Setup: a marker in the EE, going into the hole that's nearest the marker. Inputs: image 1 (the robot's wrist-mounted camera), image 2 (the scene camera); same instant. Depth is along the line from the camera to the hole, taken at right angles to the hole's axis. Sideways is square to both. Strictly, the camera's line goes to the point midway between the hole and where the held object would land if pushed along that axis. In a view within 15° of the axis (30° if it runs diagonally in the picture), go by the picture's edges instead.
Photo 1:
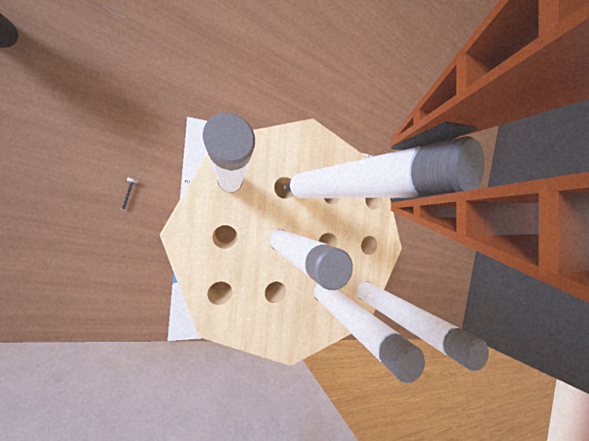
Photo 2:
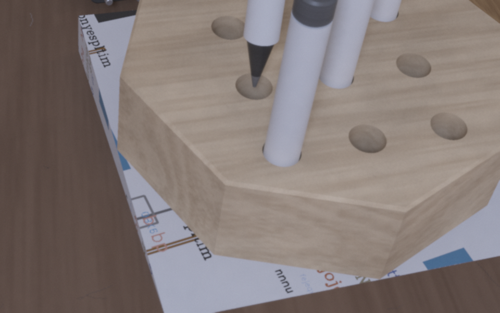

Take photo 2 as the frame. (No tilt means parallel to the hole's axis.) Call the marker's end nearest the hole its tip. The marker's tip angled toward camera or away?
toward

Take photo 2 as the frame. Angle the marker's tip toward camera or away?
away

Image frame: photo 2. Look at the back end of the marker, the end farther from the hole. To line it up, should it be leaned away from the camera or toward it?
Toward it

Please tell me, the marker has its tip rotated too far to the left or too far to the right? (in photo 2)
Too far to the right.

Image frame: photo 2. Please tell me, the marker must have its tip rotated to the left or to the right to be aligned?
To the left.
